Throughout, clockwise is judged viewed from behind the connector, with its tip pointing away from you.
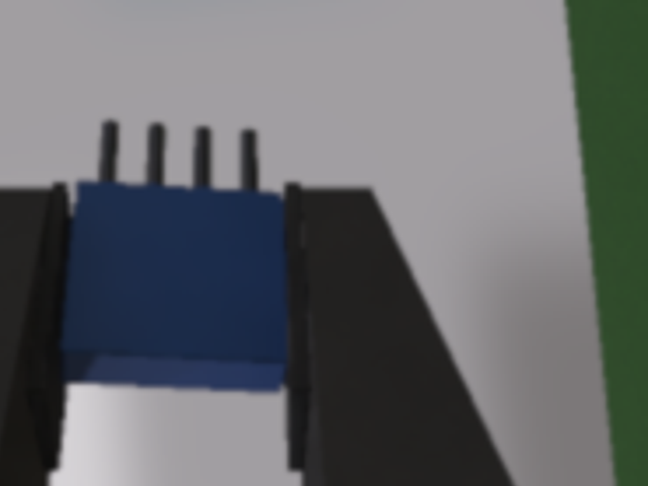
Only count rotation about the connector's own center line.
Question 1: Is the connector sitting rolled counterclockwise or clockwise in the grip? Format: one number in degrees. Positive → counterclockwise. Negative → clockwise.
-5.9
